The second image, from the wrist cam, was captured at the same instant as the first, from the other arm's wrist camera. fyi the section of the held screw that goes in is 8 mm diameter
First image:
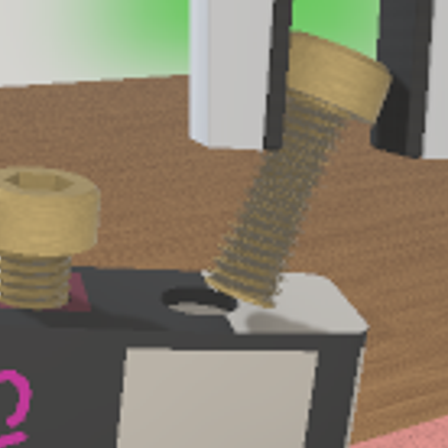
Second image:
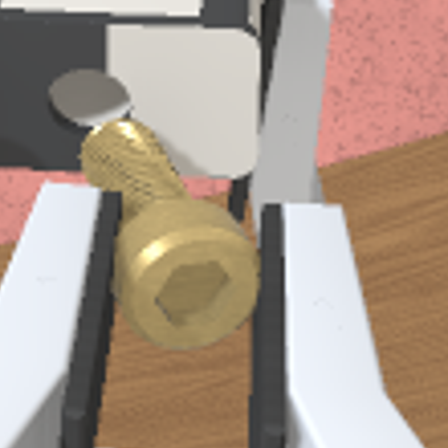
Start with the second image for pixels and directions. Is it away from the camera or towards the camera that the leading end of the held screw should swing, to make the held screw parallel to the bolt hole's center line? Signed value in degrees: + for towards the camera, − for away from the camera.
13
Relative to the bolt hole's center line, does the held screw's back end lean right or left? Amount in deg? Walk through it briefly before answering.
Leading end at (118,152)
20 mm back along its center line: (173,254)
If it were straight, that would be at (98,287)
The difference has a component of 68.7 px right
At about 11.59 px/mm, that's 68.7 / 11.59 = 5.9 mm
Its back end leans asin(5.9 / 20) = 17° that way, so its leading end points left
=> 17° right
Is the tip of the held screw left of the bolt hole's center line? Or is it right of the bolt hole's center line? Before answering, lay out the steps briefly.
Leading end at (118,152), bolt hole at (89,103)
Gap along the axis ≈ 2.2 mm
Pushed straight in, it lands at (120,138)
Its miss has a component of 36.5 px right
Scale that way ≈ 10.27 px/mm
Offset = 36.5 / 10.27 = 3.6 mm
=> right
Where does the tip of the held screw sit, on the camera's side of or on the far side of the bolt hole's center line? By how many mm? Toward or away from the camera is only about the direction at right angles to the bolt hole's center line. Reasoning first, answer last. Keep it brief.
The second image: leading end at (118,152), bolt hole at (89,103)
The first image: leading end at (238,295), bolt hole at (199,300)
Let g be the gap along the axis, d the offset away from the second image's camera, and s the offset to the right in the second image
s ≈ 3.6 mm
In the second image it looks 4.2 mm out along the axis: 0.59 g + 0.8 d - 0.01 s = 4.2
In the first image it looks 1.0 mm out along the axis: 0.94 g - 0.34 d + 0.03 s = 1.0
Solving: g = 2.3 mm, d = 3.6 mm
=> 3.6 mm to the far side
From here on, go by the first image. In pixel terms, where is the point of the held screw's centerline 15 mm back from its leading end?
(295,158)
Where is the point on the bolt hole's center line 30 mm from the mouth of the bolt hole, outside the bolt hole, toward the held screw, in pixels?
(230,15)
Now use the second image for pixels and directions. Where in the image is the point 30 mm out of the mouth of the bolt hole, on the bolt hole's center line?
(51,311)
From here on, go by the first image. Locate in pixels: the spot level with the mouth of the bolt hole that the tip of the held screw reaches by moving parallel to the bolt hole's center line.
(235,315)
